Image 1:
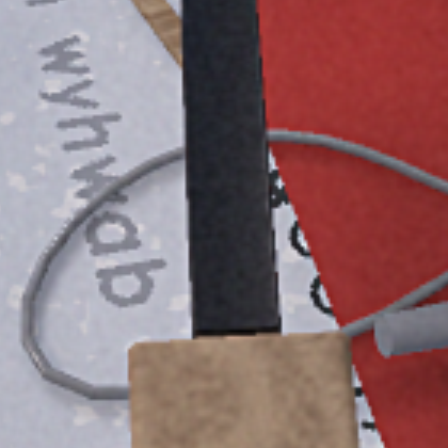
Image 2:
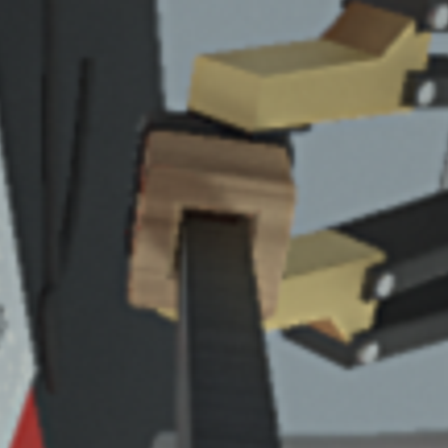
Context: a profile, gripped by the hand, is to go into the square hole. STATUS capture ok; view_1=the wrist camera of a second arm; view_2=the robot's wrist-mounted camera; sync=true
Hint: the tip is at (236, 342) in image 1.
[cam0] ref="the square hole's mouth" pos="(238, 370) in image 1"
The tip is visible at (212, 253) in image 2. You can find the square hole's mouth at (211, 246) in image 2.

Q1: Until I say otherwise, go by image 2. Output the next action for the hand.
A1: It's lined up and straight, so slide it straight in.
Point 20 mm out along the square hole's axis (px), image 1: (228, 213)
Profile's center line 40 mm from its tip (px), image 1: (220, 57)
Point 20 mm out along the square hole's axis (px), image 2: (215, 293)
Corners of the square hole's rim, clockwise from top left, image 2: (181, 208), (252, 217), (241, 282), (171, 274)
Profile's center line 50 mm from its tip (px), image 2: (223, 397)
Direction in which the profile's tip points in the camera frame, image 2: [-0.09, -0.49, 0.87]
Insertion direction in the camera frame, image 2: [-0.10, -0.49, 0.87]
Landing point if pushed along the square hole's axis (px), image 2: (212, 246)
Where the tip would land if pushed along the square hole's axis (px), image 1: (238, 370)
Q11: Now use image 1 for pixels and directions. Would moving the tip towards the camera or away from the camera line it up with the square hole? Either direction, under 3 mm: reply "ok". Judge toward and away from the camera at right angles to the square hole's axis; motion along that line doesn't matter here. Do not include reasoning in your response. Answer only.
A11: ok
